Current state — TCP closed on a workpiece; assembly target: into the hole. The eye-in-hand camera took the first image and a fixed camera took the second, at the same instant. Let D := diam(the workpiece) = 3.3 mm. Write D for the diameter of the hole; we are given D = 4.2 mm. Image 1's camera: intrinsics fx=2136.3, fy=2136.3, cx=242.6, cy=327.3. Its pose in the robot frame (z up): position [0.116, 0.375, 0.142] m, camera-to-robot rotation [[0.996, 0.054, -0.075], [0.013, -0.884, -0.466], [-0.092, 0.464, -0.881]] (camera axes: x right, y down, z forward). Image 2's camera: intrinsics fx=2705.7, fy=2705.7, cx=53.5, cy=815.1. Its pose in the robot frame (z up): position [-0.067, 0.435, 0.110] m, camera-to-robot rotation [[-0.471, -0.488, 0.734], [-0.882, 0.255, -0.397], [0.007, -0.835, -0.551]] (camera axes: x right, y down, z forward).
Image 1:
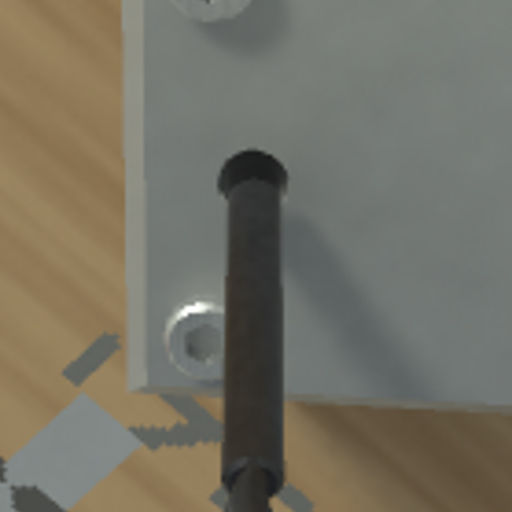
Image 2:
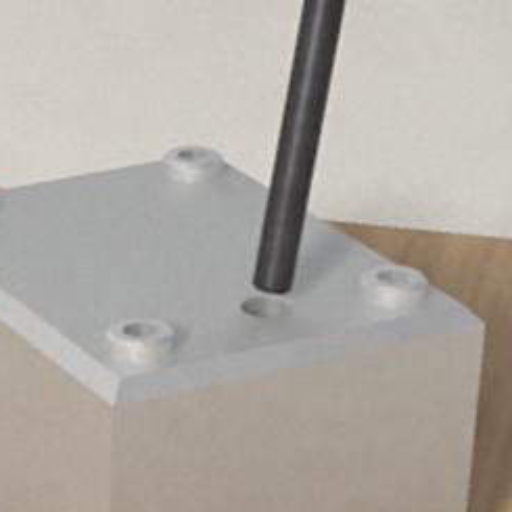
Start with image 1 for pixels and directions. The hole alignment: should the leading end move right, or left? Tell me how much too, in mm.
0 mm
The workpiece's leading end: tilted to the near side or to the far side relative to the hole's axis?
Near side
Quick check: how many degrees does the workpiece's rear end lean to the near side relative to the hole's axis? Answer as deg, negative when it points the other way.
-11
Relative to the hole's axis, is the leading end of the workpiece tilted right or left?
Left
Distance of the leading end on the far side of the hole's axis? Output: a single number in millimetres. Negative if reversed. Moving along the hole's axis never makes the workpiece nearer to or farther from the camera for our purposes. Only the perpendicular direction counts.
0
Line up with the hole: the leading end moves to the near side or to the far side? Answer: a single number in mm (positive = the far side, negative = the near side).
0
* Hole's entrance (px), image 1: (253, 183)
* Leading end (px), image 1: (254, 198)
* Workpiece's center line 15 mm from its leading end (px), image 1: (253, 361)
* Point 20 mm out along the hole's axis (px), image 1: (220, 337)
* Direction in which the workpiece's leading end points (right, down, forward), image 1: [0.01, -0.64, 0.77]
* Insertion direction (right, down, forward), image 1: [0.09, -0.46, 0.88]
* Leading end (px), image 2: (271, 290)
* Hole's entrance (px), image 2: (267, 307)
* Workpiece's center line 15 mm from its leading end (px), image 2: (305, 102)
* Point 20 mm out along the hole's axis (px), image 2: (280, 63)
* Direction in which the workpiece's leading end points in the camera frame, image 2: [-0.15, 0.91, 0.39]
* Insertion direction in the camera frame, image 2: [-0.01, 0.83, 0.55]
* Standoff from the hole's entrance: 1 mm
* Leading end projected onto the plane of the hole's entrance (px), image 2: (270, 305)
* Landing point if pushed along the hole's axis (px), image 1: (256, 189)
